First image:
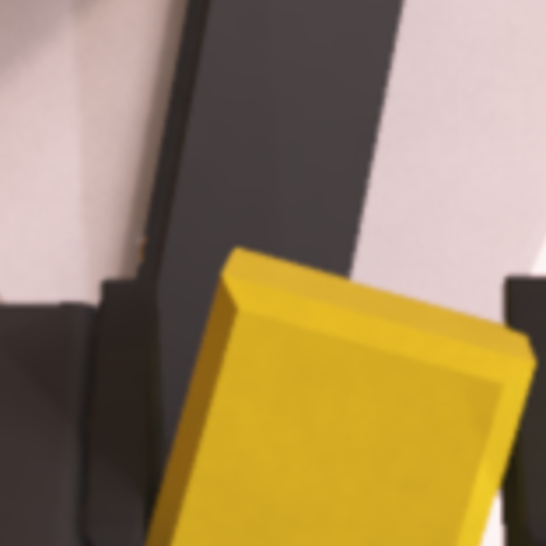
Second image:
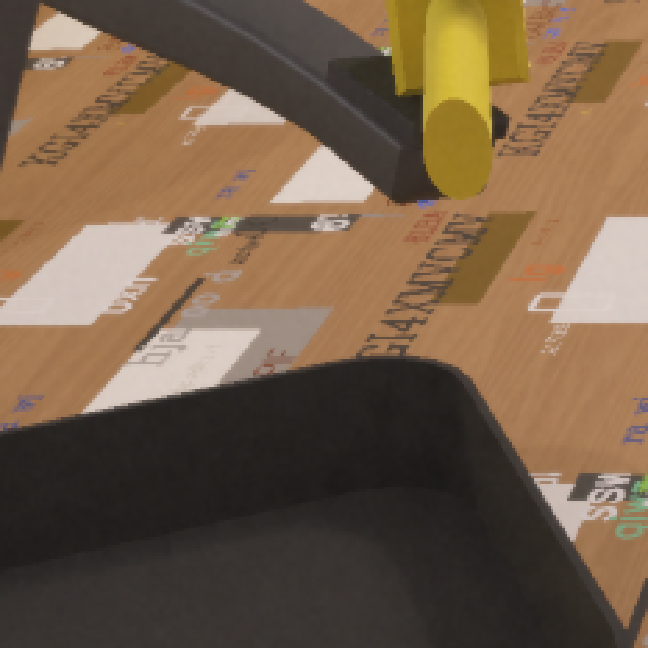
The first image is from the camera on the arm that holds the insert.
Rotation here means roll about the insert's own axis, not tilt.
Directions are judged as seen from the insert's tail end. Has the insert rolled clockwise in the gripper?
yes
